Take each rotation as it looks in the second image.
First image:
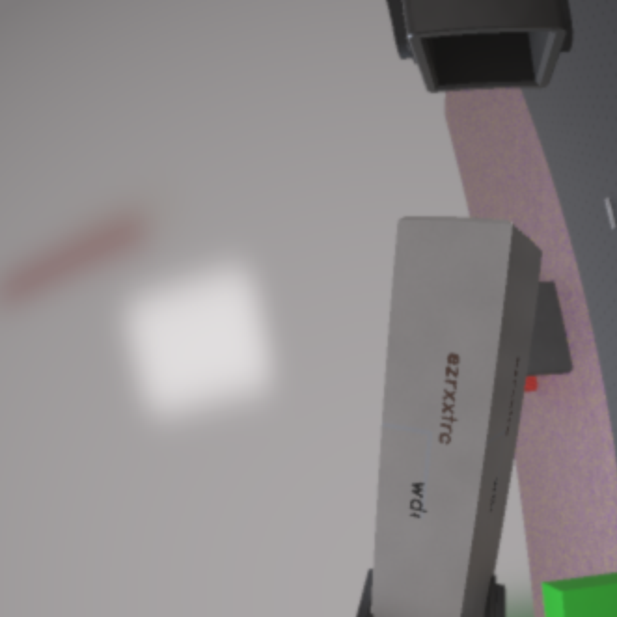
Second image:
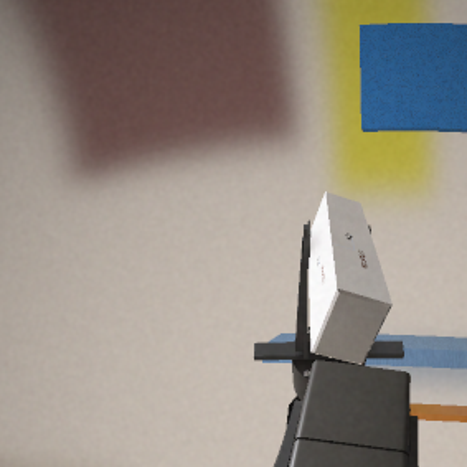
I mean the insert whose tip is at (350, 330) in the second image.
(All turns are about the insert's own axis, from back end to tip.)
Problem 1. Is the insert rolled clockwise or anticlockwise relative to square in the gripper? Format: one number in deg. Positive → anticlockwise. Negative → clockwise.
-18
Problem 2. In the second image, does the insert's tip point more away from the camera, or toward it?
Toward
